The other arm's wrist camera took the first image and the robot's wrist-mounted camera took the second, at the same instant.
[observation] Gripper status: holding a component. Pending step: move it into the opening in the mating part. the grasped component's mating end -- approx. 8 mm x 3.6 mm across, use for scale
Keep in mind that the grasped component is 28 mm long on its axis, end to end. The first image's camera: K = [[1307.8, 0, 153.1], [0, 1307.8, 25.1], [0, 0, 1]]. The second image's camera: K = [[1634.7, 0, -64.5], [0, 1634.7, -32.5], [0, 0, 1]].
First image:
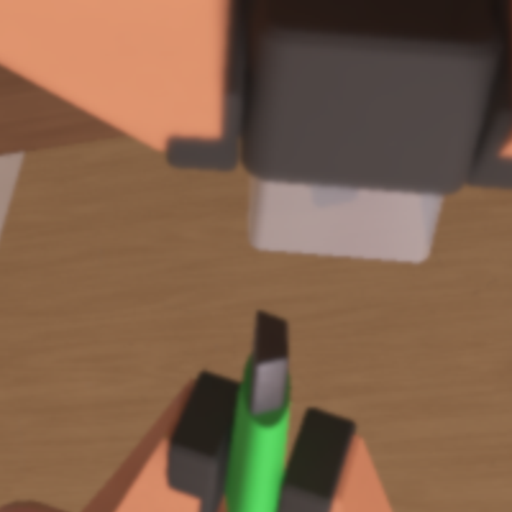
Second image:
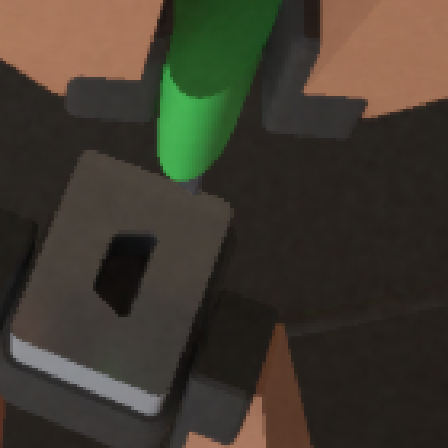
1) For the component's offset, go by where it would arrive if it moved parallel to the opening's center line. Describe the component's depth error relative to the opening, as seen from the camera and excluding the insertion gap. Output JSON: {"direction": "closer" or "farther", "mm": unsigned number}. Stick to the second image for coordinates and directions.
{"direction": "farther", "mm": 3.3}

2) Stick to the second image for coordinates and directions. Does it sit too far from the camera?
Yes.

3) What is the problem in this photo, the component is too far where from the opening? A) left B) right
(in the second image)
B

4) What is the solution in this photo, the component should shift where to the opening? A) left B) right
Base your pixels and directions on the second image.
A

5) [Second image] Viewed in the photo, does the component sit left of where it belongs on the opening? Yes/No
No
